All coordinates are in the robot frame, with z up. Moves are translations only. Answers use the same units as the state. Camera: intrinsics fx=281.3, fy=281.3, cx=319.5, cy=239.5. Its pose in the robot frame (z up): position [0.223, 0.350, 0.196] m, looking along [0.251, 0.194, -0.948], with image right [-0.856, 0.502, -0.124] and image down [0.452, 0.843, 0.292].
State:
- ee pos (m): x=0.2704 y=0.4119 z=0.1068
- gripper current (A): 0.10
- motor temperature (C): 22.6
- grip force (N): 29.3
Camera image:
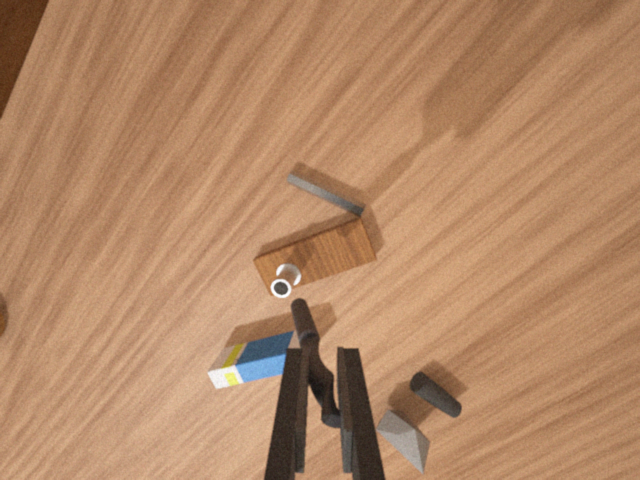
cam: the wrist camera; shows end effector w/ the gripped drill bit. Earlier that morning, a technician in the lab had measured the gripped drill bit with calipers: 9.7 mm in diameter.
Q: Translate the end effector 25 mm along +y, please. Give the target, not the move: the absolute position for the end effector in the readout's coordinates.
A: x=0.2704 y=0.4369 z=0.1068

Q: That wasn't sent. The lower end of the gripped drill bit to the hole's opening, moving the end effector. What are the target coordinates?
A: x=0.2820 y=0.4033 z=0.0910
